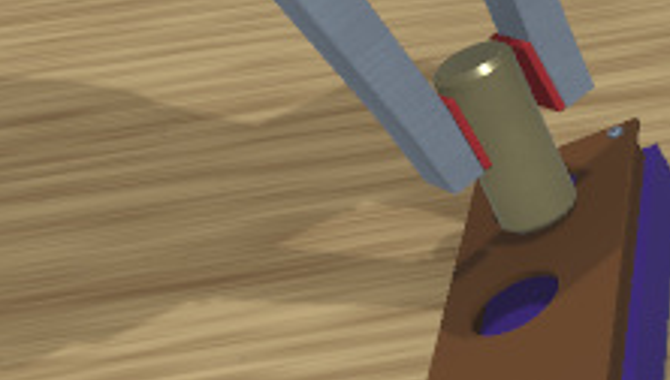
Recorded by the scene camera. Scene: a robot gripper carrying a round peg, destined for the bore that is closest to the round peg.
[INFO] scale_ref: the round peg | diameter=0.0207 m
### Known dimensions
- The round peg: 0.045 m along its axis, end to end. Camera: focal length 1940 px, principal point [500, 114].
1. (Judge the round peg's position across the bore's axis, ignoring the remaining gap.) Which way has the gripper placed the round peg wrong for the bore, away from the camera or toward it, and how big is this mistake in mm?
Toward the camera, 13.6 mm.
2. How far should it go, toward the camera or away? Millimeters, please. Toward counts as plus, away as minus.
-13.6 mm
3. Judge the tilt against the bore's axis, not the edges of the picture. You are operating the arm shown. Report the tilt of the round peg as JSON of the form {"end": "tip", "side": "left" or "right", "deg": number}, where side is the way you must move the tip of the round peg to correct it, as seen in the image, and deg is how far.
{"end": "tip", "side": "right", "deg": 5}
